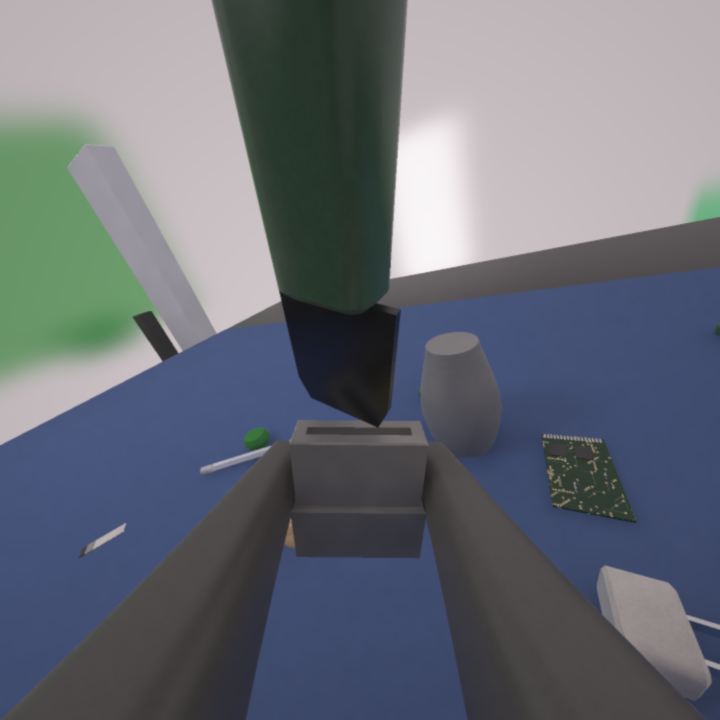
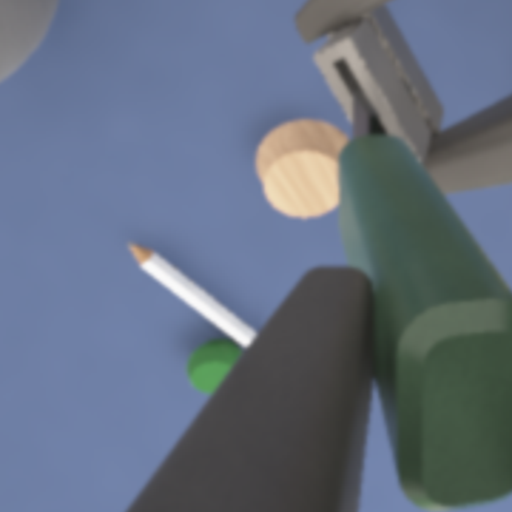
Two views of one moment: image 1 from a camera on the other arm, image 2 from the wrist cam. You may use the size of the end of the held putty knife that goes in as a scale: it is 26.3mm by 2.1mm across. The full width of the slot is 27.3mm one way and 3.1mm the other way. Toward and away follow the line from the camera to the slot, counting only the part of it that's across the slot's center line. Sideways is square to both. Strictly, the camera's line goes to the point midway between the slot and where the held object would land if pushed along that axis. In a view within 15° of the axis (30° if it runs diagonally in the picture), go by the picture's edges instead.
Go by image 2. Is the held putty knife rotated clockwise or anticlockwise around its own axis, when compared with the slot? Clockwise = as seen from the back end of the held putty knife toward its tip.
clockwise

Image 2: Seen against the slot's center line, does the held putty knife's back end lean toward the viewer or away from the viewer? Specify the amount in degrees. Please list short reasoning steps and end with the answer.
Tip at [355, 142]
50 mm back along its center line: [386, 215]
If it were straight, that would be at [298, 256]
The difference has a component of 67.4 px toward the viewer
At about 5.68 px/mm, that's 67.4 / 5.68 = 11.9 mm
Its back end leans asin(11.9 / 50) = 14° that way, so its tip points away from the viewer
Answer: 14° toward

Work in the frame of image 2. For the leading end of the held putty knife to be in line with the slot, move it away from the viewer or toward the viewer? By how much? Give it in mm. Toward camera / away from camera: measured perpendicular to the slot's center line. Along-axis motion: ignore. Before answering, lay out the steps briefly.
Image 2: tip at [355, 142], slot at [368, 112]
Image 1: tip at [343, 410], slot at [359, 431]
Let g be the gap along the axis, d the offset away from image 2's camera, and s the offset to the right in image 2
s ≈ 0.4 mm
In image 2 it looks 7.3 mm out along the axis: 0.36 g + 0.93 d = 7.3
In image 1 it looks 5.3 mm out along the axis: 0.79 g + 0.5 d - 0.36 s = 5.3
Solving: g = 2.5 mm, d = 6.9 mm
Answer: 6.9 mm toward

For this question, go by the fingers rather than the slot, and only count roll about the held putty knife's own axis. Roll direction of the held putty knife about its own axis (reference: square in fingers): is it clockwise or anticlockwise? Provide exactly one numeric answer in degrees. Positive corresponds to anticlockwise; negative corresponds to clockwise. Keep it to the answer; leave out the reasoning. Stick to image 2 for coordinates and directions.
0

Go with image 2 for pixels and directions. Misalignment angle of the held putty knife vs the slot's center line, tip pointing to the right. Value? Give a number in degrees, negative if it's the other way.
-11
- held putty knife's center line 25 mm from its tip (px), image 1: [337, 336]
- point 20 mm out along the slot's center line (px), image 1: [359, 360]
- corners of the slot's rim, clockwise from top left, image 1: [307, 426], [410, 427], [412, 435], [305, 434]
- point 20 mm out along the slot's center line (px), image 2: [351, 144]
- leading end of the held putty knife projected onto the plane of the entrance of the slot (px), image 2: [357, 138]
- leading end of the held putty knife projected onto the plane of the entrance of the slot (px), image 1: [343, 418]

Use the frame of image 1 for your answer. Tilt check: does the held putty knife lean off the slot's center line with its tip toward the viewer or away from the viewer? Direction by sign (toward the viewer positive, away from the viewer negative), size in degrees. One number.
-18

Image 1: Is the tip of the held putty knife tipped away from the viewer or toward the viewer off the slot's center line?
away
